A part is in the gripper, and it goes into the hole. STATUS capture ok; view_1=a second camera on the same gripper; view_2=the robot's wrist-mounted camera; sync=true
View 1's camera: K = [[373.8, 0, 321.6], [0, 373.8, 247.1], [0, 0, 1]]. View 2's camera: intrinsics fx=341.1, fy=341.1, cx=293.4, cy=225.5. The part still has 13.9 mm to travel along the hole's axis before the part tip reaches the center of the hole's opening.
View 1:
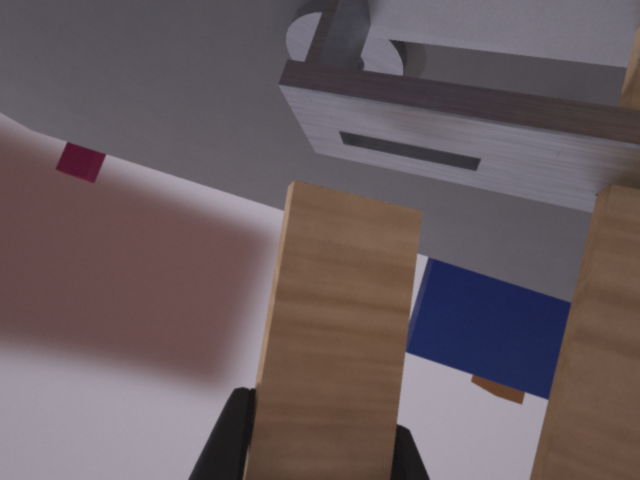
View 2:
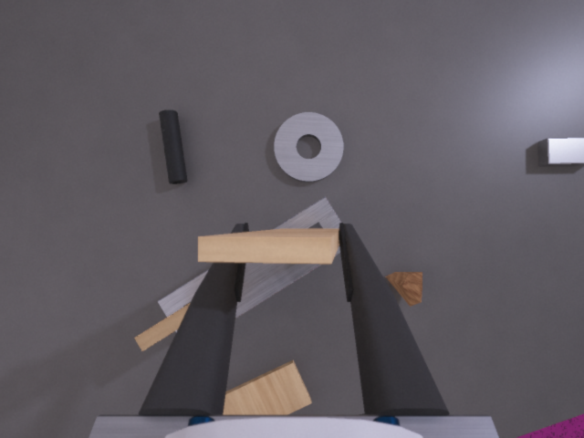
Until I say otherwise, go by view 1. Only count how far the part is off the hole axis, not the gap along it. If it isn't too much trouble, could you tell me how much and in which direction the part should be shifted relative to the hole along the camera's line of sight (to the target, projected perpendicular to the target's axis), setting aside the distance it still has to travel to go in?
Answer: 1.4 mm toward the camera
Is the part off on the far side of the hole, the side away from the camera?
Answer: Yes
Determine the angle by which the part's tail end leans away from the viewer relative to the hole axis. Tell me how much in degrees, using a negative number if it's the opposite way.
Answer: 1.0
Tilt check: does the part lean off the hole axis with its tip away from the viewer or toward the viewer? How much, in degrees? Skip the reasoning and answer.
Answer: 1.0 deg toward
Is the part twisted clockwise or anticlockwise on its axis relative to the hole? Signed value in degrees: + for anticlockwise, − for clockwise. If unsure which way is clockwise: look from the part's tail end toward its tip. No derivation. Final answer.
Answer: -32.0
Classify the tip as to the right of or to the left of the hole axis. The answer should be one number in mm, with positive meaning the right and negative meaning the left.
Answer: -7.6
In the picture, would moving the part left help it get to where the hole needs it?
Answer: No
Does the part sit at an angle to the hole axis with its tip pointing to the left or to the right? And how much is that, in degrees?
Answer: 9.5 deg left
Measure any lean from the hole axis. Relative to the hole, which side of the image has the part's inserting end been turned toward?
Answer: Left
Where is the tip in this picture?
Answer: [356, 198]
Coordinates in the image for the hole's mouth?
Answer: [406, 150]
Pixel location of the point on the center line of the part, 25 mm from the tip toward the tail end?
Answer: [341, 306]
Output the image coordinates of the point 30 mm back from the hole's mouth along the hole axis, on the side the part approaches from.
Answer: [368, 274]
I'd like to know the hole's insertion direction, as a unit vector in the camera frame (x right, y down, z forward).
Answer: [0.31, -0.94, 0.12]
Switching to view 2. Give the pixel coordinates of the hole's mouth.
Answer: [297, 241]
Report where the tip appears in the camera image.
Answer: [310, 234]
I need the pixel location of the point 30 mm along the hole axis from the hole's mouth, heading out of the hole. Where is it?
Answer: [298, 242]
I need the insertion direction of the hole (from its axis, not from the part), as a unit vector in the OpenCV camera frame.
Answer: [0.00, 0.03, 1.00]
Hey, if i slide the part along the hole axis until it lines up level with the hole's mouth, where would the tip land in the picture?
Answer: [309, 234]
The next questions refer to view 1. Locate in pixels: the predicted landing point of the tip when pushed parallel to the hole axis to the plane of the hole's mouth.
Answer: [374, 144]
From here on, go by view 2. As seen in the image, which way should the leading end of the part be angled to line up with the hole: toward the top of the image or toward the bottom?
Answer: bottom
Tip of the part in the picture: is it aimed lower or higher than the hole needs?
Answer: higher
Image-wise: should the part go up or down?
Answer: Down
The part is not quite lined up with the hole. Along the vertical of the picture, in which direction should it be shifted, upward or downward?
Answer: Downward
